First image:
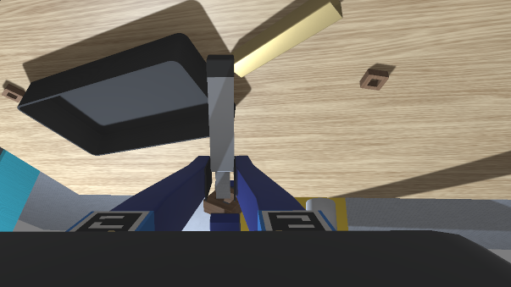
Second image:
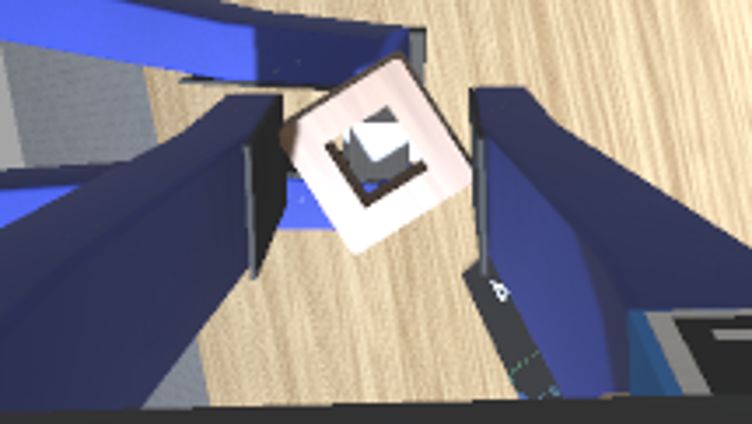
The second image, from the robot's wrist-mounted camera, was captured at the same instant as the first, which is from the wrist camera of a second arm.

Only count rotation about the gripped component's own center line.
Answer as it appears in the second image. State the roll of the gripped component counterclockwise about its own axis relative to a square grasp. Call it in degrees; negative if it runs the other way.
31
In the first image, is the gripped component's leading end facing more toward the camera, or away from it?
toward
